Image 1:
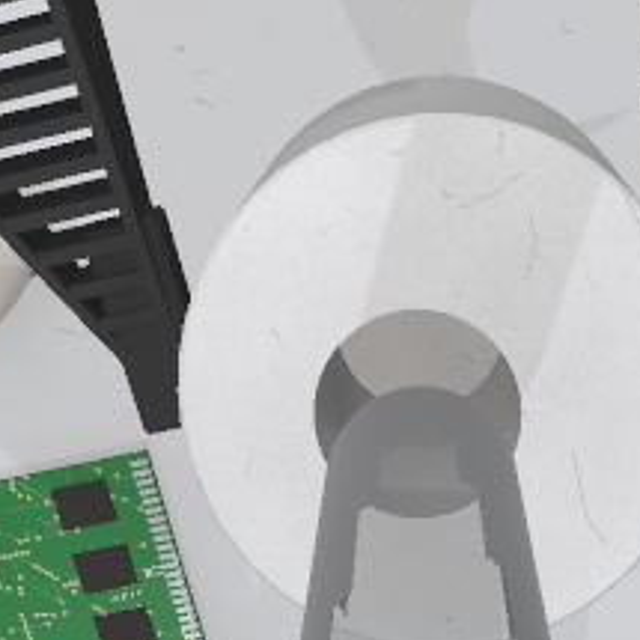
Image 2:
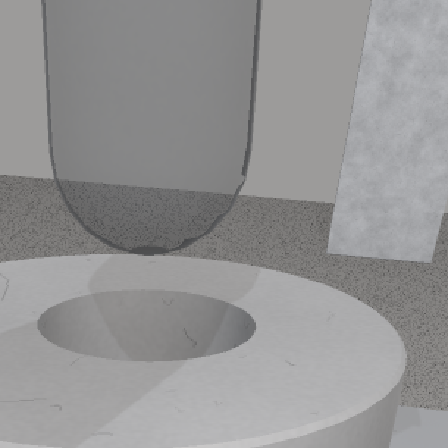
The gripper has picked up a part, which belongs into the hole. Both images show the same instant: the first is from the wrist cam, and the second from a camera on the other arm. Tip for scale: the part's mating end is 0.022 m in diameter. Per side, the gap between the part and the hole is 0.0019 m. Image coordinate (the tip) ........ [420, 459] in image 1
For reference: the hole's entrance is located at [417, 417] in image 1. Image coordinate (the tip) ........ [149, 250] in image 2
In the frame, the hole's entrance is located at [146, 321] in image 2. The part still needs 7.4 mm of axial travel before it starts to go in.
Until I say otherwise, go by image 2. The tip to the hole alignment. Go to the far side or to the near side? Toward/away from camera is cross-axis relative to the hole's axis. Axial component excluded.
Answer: Near side
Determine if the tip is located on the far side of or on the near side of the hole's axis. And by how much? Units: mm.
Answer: Far side, 3.2 mm
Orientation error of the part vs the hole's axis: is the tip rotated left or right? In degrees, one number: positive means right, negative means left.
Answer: 1
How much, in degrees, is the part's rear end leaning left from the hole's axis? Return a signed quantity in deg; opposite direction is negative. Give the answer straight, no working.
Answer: 1
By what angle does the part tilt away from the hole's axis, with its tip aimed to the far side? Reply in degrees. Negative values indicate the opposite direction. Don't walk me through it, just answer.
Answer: 0
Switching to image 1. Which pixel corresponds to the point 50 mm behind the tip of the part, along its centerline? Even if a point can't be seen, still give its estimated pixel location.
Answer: [424, 607]
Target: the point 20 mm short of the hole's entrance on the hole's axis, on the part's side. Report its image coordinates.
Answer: [416, 462]
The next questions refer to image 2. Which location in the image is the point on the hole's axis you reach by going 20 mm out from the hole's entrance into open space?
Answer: [149, 134]
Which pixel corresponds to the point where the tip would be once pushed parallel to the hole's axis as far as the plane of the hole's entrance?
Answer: [147, 313]
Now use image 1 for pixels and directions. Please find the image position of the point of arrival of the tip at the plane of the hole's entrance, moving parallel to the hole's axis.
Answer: [421, 442]
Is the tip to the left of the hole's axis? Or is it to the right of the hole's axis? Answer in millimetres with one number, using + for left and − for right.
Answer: -0.4
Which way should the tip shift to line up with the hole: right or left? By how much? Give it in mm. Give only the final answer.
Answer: Left, 0.4 mm
